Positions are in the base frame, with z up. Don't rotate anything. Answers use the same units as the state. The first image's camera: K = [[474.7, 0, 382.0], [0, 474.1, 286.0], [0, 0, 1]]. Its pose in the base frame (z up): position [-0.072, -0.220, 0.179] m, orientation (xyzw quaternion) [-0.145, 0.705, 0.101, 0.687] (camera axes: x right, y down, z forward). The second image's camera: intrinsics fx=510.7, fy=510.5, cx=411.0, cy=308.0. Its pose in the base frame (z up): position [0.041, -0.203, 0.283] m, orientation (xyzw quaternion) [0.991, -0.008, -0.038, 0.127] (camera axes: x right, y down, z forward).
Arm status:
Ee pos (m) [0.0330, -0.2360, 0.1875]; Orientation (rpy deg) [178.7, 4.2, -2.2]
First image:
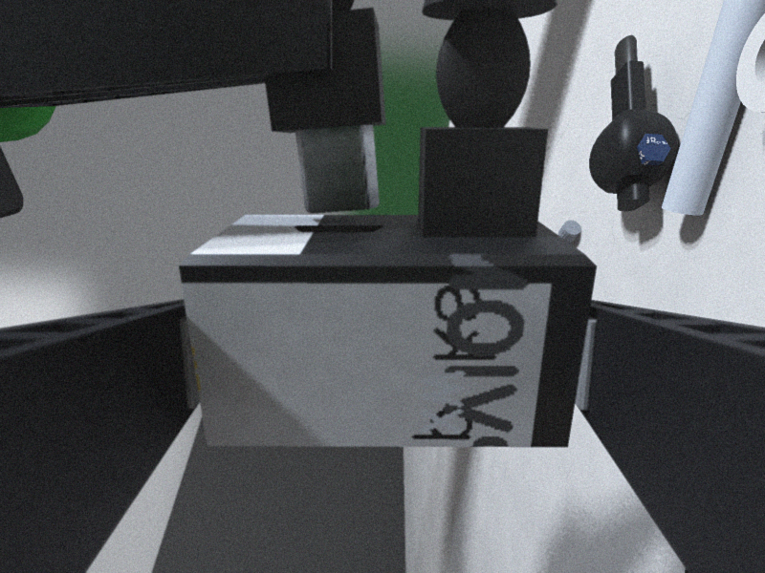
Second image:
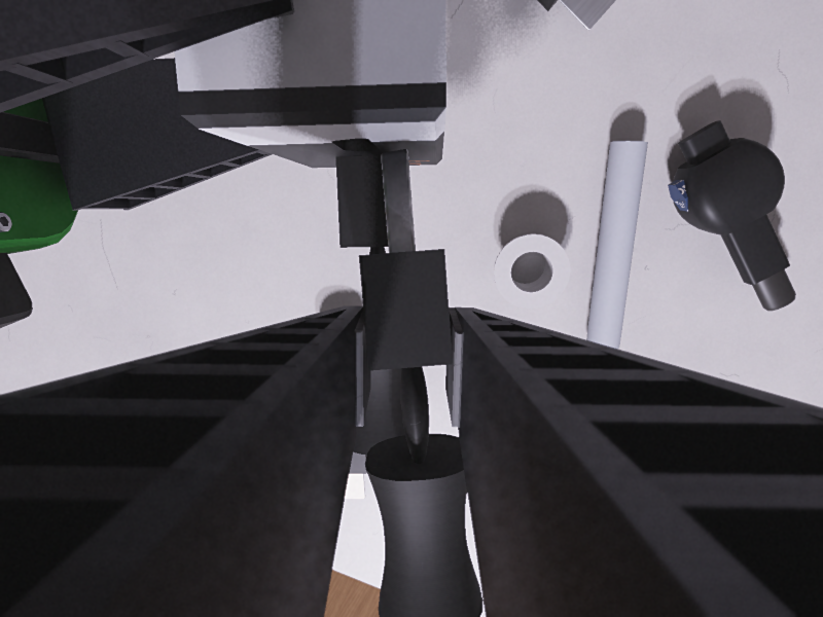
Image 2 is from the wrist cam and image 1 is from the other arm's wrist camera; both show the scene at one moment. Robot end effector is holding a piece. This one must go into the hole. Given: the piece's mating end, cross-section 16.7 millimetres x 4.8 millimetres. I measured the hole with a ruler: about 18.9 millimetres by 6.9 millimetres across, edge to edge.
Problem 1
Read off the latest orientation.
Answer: [178.7, 4.2, -2.2]
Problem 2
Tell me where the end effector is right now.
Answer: [0.0330, -0.2360, 0.1875]
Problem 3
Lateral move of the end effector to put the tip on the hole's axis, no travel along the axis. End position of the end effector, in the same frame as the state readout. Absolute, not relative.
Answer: [0.0258, -0.2360, 0.1877]
